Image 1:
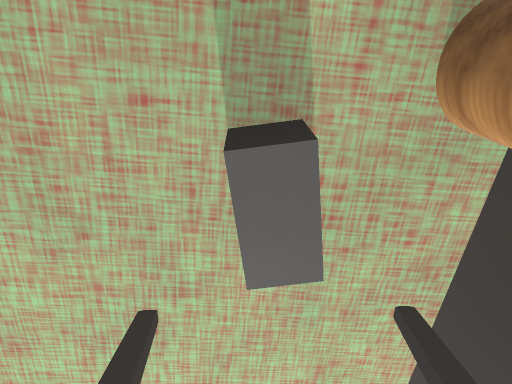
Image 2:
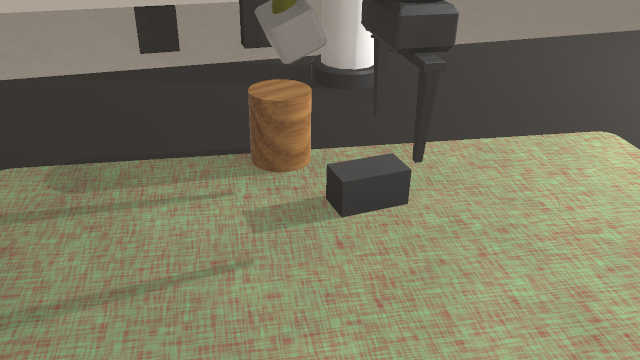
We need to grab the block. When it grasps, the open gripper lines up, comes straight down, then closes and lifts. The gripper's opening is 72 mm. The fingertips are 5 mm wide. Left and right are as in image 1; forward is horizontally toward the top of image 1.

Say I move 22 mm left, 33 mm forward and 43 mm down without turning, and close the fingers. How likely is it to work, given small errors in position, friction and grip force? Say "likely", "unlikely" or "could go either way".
could go either way

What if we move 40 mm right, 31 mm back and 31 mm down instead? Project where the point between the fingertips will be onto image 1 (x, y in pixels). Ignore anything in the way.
[359, 310]

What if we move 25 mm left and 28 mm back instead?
[201, 376]

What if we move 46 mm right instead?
[426, 309]
